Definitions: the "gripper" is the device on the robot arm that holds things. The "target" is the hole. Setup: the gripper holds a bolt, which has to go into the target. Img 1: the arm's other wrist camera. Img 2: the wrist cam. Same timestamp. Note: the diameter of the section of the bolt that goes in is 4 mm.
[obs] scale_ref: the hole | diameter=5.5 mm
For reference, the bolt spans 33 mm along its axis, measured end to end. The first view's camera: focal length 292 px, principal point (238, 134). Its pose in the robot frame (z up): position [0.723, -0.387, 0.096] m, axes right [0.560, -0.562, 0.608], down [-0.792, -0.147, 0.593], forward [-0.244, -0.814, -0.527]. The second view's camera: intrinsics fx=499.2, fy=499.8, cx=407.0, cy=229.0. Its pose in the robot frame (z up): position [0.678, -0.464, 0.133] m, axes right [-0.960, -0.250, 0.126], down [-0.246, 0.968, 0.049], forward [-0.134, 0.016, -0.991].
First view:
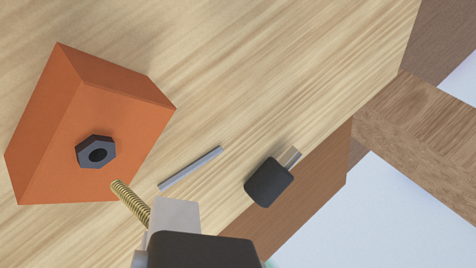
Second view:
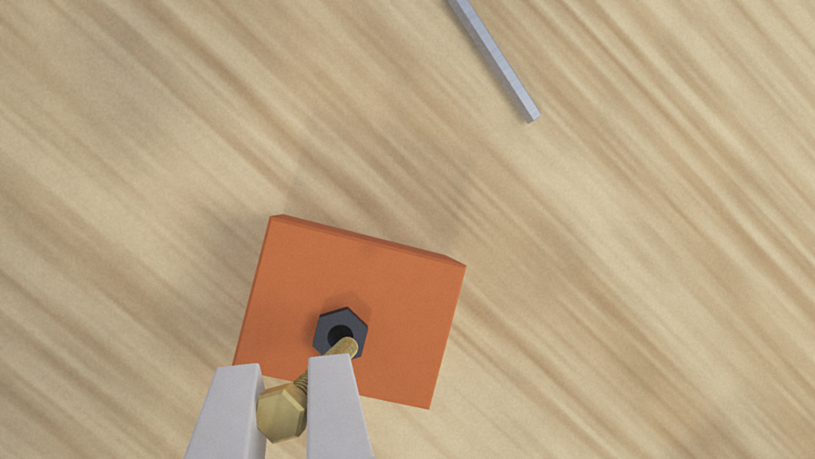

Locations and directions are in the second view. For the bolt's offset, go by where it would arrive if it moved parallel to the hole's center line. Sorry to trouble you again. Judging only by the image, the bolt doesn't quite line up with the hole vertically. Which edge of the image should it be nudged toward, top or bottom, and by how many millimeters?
Bottom, 1.3 mm
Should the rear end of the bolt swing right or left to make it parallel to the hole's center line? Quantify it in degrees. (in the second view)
16 degrees right
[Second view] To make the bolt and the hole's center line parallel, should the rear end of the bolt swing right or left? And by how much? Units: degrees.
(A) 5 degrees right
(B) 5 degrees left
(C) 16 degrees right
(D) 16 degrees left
C
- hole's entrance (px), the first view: (98, 155)
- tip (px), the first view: (116, 184)
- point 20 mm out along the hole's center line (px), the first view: (124, 202)
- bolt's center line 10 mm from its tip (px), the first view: (132, 201)
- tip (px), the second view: (348, 346)
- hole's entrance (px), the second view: (340, 337)
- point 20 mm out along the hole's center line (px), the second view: (339, 368)
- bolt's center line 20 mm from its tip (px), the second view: (312, 382)
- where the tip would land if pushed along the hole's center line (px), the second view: (347, 331)
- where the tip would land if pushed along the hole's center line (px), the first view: (101, 158)
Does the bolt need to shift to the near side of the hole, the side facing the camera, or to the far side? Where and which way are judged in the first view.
near
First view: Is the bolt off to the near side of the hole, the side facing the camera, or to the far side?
far
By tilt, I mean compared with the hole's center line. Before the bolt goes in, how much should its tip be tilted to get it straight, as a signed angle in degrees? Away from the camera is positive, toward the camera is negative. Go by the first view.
-13°
